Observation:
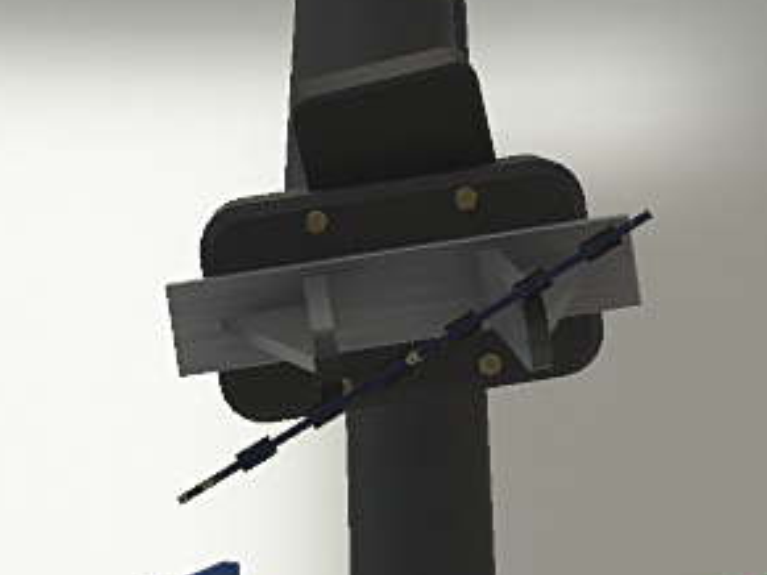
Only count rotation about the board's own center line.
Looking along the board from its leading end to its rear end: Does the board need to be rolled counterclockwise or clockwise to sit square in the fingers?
Clockwise
